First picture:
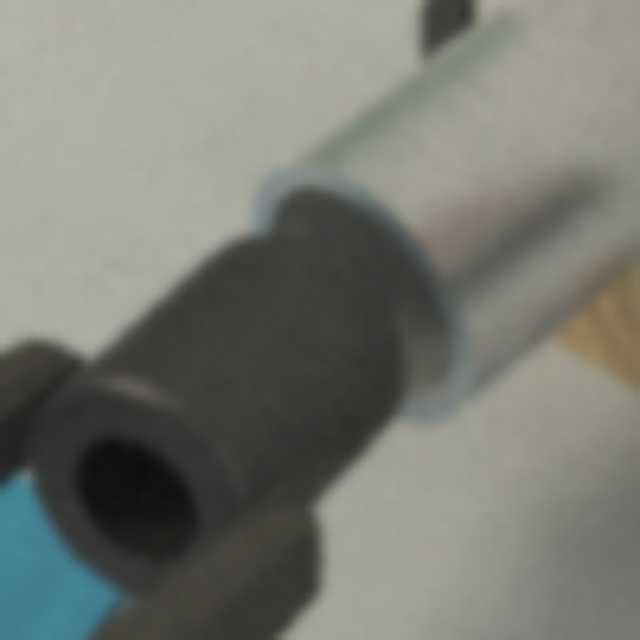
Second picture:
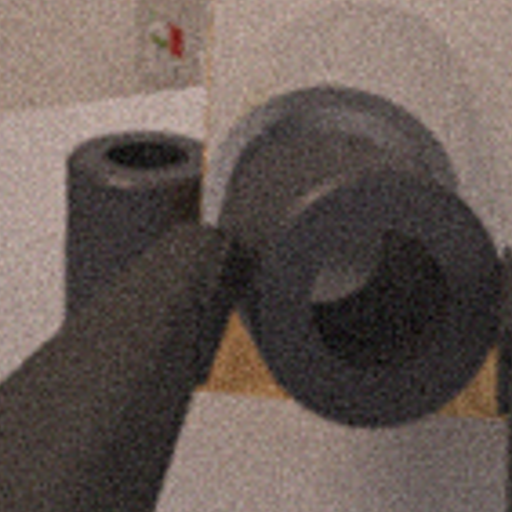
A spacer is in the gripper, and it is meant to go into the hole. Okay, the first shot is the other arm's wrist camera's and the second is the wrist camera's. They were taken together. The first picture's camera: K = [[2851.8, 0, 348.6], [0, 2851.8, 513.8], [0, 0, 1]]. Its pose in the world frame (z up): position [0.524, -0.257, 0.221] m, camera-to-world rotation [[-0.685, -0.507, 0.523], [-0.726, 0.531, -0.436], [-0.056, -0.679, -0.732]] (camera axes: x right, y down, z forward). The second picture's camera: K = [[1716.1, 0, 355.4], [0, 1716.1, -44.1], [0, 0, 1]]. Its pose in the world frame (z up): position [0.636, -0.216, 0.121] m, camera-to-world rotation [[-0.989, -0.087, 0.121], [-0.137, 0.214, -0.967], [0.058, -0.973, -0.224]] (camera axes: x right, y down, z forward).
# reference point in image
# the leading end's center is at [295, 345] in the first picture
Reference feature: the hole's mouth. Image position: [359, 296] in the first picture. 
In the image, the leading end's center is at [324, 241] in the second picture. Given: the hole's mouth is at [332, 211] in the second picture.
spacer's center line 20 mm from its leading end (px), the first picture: [169, 467]
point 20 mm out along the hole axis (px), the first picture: [187, 427]
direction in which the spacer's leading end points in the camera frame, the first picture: [0.47, -0.51, 0.72]
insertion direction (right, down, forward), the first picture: [0.69, -0.56, 0.46]
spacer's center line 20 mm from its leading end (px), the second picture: [368, 287]
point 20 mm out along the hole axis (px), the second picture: [309, 296]
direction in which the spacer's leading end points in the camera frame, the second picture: [-0.19, -0.02, 0.98]
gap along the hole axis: 7.6 mm
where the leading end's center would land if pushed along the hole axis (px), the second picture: [332, 211]
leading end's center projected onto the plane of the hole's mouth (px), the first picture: [359, 297]

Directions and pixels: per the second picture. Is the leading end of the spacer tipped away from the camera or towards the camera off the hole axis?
away
